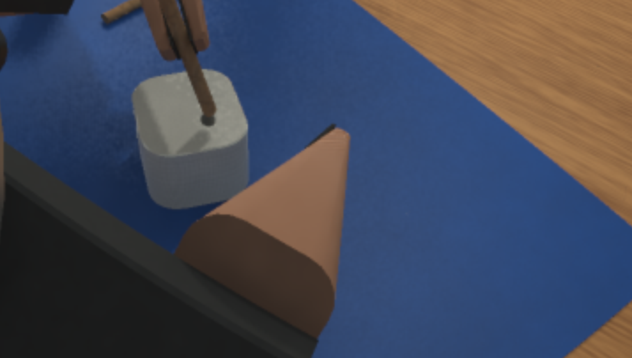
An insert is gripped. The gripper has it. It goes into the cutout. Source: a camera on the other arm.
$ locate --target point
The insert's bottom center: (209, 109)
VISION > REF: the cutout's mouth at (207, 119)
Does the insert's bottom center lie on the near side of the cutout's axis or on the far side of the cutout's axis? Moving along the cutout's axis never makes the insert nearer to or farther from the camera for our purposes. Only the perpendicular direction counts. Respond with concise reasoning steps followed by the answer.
Bottom at (209, 109), cutout at (207, 119)
Gap along the axis ≈ 8.0 mm
Pushed straight in, it lands at (210, 126)
Its miss has a component of 7.0 px to the near side
Scale that way ≈ 1.78 px/mm
Offset = 7.0 / 1.78 = 3.9 mm
So: near side

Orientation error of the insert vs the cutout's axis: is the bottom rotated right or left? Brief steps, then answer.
Bottom at (209, 109)
30 mm back along its center line: (185, 48)
If it were straight, that would be at (205, 42)
The difference has a component of 20.4 px left
At about 2.95 px/mm, that's 20.4 / 2.95 = 6.9 mm
Its tail end leans asin(6.9 / 30) = 13° that way, so its bottom points right
So: right

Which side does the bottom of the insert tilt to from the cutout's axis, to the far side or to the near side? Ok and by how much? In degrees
far side, 3°

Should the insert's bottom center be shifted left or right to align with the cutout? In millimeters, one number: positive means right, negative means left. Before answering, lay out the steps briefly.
Bottom at (209, 109), cutout at (207, 119)
Gap along the axis ≈ 8.0 mm
Pushed straight in, it lands at (210, 126)
Its miss has a component of 2.2 px right
Scale that way ≈ 2.67 px/mm
Offset = 2.2 / 2.67 = 0.8 mm
So: -0.8

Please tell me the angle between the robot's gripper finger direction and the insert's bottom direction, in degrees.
67°

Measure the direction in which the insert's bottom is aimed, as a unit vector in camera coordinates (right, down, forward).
[0.21, 0.76, 0.62]

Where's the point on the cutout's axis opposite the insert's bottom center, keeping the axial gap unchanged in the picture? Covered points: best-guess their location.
(206, 102)
